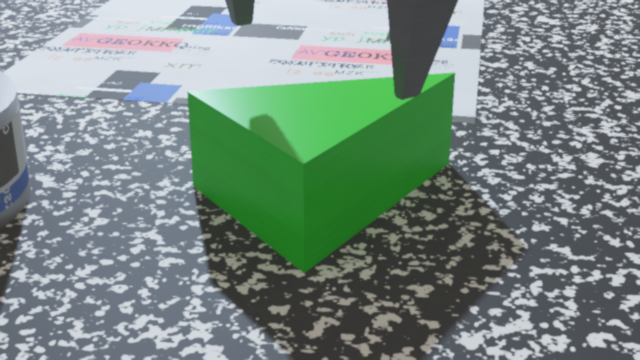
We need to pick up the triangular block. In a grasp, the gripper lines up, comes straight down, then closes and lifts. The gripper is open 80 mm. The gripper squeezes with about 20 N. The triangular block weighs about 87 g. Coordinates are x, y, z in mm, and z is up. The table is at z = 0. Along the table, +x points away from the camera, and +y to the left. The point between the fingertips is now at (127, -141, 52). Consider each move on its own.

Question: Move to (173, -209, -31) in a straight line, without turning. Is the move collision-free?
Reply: No

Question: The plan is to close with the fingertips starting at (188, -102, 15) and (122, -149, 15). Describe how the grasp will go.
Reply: A finger hits the triangular block on the way in.

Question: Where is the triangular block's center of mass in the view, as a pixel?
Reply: (318, 155)
